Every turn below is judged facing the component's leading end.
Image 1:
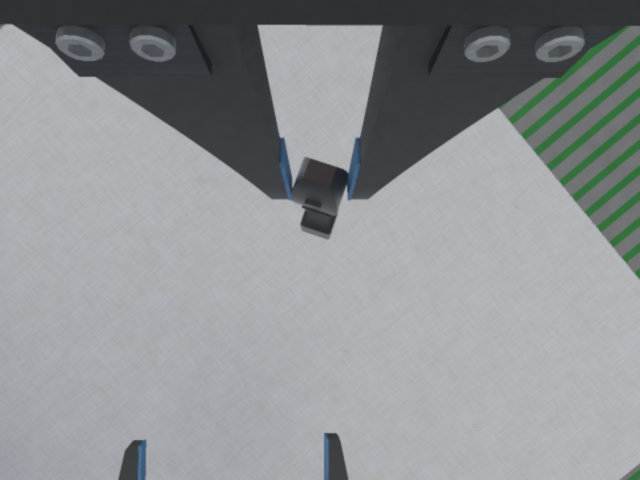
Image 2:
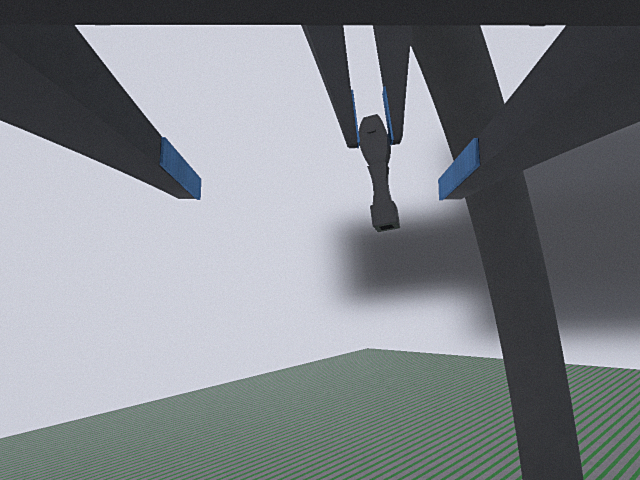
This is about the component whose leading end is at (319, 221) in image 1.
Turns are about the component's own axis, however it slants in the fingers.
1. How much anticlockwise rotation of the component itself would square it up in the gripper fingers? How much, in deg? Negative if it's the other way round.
-18.6
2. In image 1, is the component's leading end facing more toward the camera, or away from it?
Away
